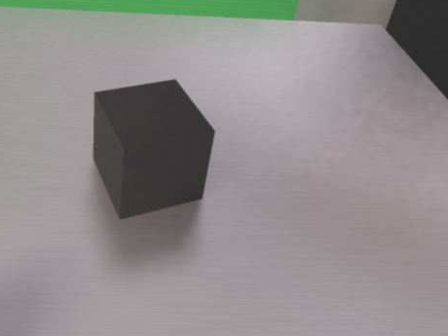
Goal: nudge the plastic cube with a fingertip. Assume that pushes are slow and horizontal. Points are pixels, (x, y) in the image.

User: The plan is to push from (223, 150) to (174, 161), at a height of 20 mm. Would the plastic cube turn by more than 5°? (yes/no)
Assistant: yes

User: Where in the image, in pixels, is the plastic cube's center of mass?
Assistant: (148, 146)

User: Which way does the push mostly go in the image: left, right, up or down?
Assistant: left
